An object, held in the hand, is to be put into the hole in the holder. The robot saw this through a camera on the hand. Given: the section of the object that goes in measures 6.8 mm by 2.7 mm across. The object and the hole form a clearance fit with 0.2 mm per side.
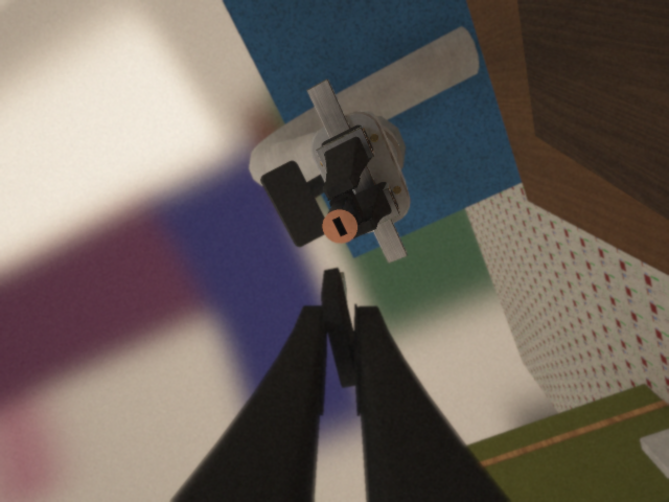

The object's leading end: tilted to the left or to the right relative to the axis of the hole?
Left

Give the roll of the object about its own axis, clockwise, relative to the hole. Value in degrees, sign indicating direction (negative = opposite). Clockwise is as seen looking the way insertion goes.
14

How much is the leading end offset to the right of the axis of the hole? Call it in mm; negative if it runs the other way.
5.1

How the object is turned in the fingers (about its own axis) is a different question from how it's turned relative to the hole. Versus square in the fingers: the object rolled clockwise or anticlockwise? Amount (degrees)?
13° anticlockwise

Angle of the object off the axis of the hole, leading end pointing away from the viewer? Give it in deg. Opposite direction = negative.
5

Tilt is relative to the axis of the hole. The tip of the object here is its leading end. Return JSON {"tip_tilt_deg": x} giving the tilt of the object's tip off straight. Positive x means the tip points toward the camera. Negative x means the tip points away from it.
{"tip_tilt_deg": -5}

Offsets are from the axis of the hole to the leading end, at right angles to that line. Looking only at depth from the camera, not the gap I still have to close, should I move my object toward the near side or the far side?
Toward the near side.

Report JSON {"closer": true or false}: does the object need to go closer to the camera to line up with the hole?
{"closer": true}

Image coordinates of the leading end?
x=340, y=275

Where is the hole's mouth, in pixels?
x=339, y=226

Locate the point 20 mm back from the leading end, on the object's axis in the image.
x=340, y=301

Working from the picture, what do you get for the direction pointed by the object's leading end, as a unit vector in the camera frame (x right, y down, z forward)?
[0.01, -0.30, 0.95]

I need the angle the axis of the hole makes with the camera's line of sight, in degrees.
18

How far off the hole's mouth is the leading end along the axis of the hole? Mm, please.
18.7 mm

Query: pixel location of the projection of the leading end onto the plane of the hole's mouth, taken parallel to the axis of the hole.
x=345, y=254
